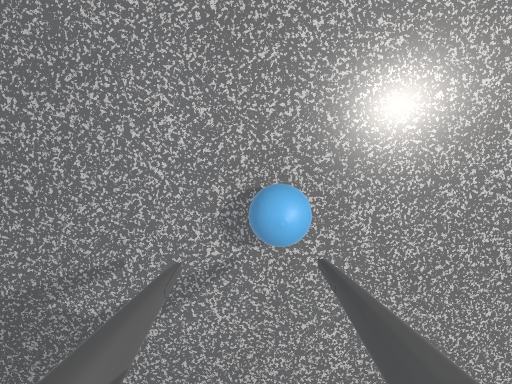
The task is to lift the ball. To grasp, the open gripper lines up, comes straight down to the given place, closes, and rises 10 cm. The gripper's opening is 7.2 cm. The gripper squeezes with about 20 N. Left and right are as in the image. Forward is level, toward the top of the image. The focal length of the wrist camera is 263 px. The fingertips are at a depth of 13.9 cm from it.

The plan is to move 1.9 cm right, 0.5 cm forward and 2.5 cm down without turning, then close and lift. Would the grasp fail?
Yes.
